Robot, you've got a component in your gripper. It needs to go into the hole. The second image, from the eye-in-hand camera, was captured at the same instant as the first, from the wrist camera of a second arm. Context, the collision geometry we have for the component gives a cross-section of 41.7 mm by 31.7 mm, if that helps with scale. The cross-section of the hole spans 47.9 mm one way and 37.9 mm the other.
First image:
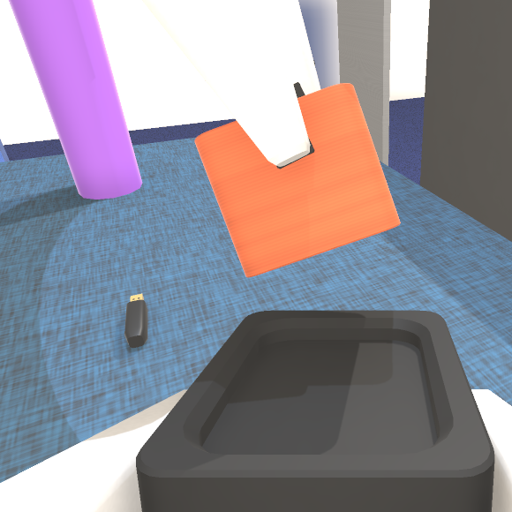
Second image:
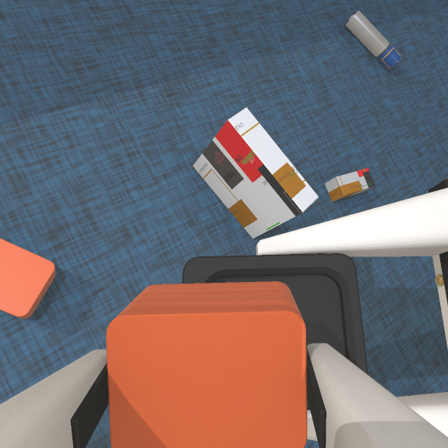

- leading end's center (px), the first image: (333, 243)
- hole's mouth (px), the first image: (331, 366)
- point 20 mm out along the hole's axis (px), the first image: (328, 266)
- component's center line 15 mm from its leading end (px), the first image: (311, 180)
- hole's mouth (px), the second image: (278, 330)
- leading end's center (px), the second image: (217, 338)
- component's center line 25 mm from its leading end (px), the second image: (209, 381)
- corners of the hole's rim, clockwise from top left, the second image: (205, 275), (341, 271), (353, 386), (207, 397)
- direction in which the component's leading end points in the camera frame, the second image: [-0.02, -0.06, 1.00]
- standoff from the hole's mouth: 20 mm
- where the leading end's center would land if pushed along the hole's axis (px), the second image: (215, 337)
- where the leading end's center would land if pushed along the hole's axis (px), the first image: (335, 325)
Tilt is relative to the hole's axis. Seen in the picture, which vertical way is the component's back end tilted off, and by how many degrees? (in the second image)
Down, 19.5°
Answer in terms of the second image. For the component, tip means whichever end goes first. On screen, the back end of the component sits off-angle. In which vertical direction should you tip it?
Up
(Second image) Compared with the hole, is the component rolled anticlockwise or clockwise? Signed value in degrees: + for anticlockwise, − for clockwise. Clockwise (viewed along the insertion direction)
0.0
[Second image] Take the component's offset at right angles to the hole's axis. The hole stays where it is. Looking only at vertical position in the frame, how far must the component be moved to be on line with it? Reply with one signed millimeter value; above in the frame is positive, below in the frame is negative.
+2 mm
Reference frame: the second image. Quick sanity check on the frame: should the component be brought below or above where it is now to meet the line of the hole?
Above
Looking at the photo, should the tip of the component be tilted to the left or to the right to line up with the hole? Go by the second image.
To the left.
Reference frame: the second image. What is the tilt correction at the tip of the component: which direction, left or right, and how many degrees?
Left, 5.5°
